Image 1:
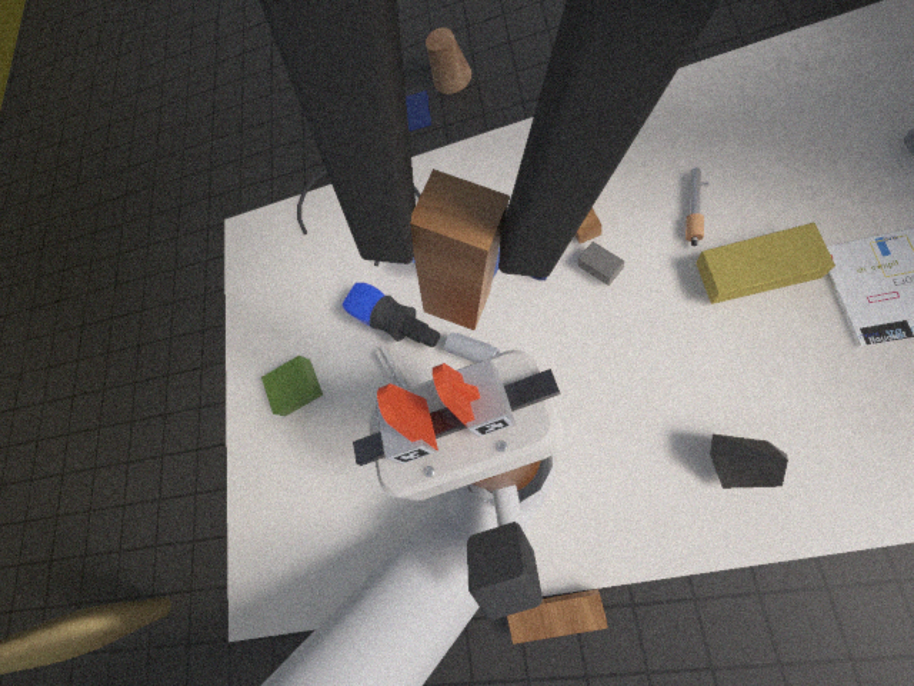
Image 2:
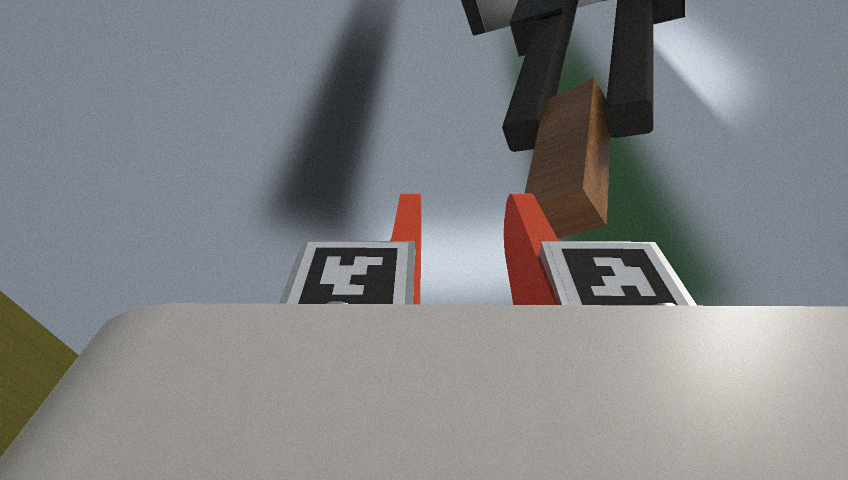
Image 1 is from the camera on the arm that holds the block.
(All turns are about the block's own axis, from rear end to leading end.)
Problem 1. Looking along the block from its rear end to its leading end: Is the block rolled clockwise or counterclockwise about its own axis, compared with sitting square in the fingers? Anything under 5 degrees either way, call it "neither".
Clockwise

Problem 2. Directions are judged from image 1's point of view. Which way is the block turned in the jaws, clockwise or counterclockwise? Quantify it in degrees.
Clockwise, 16.3 degrees

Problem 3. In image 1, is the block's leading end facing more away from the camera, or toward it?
Away

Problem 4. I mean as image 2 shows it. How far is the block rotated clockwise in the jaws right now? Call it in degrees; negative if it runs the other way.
-16.3

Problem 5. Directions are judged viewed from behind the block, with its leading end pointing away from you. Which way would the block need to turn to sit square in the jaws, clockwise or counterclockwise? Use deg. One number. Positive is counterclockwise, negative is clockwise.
16.3
